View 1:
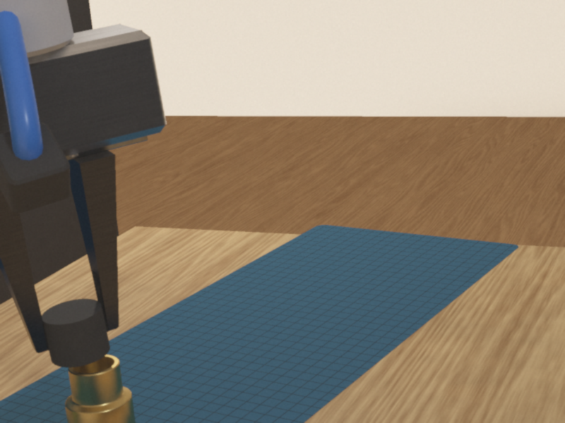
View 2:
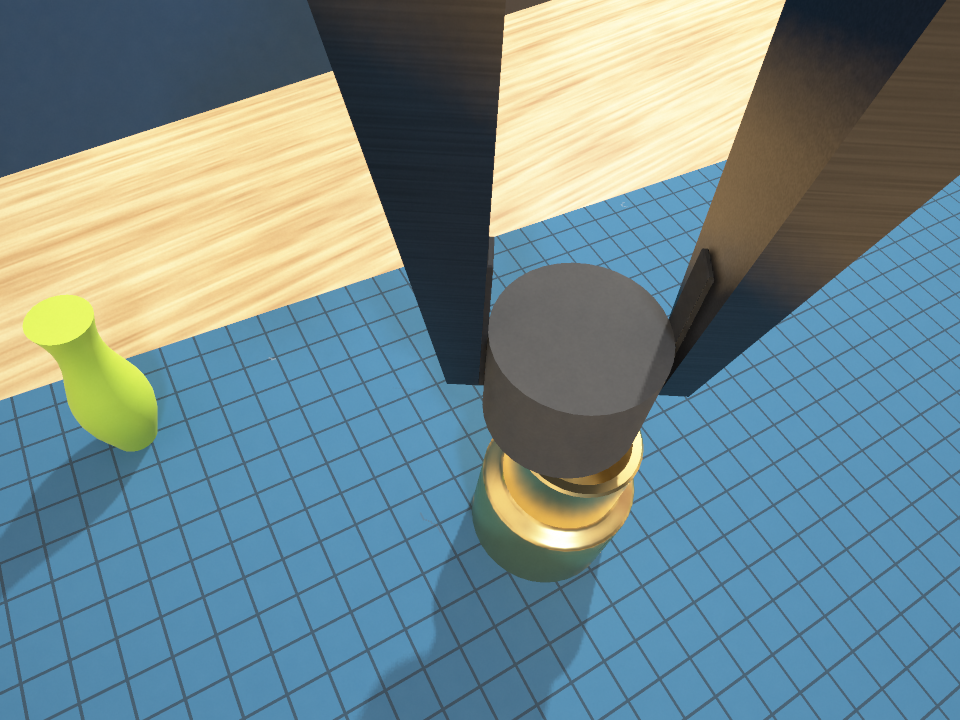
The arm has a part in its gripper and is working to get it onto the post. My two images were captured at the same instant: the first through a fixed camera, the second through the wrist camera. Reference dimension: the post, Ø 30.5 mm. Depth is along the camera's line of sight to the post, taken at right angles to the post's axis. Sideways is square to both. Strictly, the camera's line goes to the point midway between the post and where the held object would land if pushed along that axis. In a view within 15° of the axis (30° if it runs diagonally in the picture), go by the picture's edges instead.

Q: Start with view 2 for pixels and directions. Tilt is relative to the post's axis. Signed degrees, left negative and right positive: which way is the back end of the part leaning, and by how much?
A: -4°

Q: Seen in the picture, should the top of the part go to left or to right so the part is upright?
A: right

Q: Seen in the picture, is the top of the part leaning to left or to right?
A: left

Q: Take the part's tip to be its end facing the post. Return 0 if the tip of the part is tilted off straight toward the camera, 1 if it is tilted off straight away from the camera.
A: 1

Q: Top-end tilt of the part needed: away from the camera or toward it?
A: The top end needs tilting 3° away from the camera.

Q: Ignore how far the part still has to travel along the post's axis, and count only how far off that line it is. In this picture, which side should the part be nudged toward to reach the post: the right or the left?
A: It should be nudged toward the right.

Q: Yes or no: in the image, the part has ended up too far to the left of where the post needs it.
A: Yes

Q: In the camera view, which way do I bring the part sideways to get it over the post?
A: To the right
